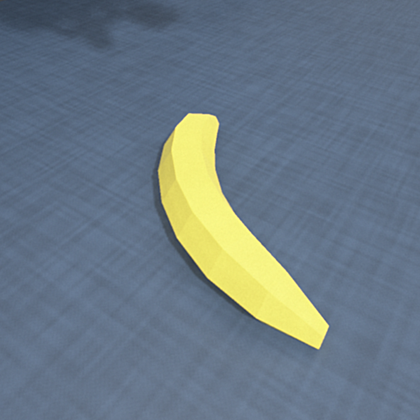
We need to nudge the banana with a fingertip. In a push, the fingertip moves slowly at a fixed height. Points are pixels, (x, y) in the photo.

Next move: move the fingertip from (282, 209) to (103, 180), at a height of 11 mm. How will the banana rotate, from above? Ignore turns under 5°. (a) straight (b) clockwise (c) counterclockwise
b
